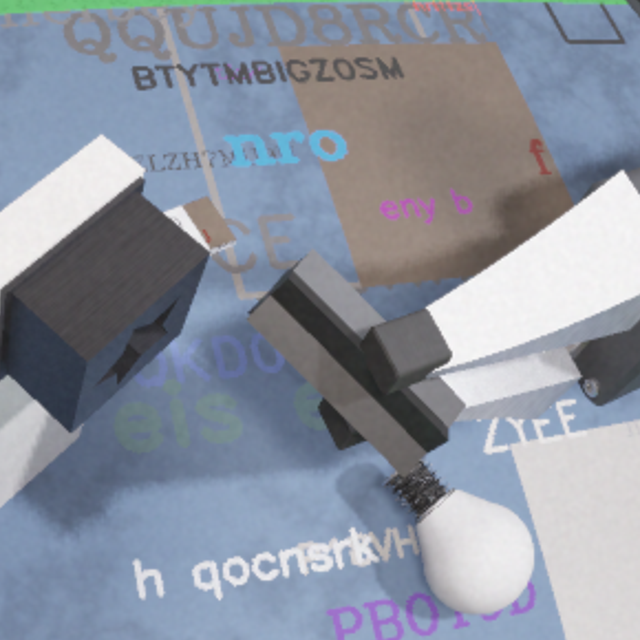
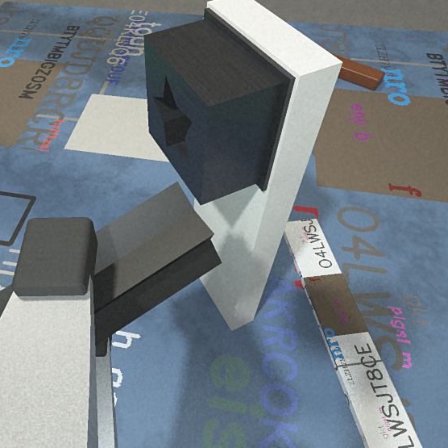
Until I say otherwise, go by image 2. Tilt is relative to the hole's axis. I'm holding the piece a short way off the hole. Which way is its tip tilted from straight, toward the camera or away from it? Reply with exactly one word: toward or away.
toward
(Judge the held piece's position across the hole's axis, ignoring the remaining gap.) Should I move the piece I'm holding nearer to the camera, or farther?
I should move it farther.
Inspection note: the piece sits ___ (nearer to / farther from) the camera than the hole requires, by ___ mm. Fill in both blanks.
Nearer to, 21.5 mm
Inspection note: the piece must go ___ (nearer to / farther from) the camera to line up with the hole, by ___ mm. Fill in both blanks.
Farther from, 21.5 mm
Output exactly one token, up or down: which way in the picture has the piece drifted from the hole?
down
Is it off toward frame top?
No
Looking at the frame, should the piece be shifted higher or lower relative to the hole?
Higher
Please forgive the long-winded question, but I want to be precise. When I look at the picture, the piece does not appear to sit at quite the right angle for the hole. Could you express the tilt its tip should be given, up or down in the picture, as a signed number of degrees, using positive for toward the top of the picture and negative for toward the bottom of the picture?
-12°
